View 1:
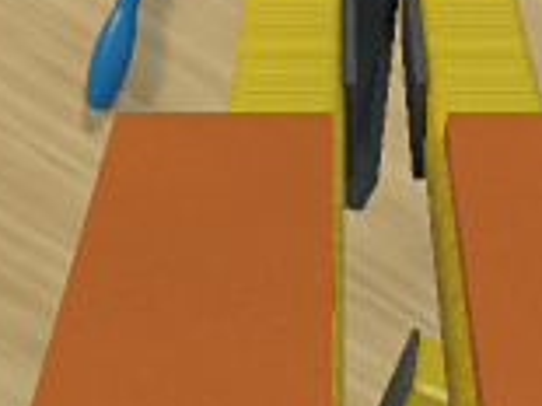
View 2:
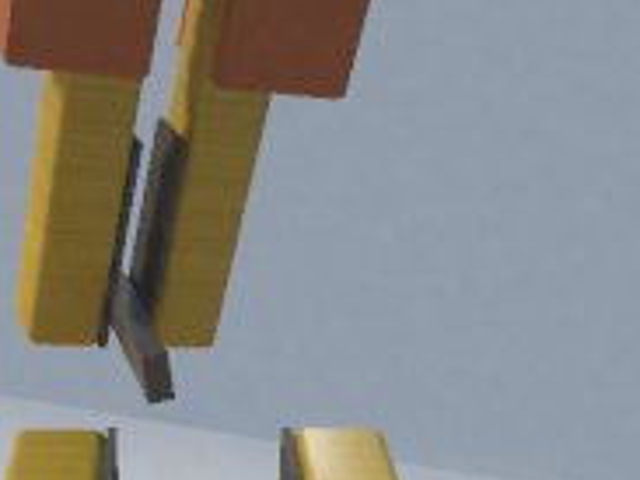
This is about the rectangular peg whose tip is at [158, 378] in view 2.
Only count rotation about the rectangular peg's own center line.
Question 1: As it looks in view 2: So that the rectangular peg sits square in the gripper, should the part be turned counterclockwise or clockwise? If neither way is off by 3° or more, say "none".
Clockwise
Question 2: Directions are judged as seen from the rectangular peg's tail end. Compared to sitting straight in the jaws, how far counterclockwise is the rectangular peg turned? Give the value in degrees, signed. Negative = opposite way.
-18.1
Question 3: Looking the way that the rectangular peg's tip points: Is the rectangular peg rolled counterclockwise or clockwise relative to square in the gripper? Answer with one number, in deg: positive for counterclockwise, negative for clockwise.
-18.1
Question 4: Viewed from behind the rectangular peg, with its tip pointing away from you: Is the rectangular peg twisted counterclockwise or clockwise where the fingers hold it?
Clockwise
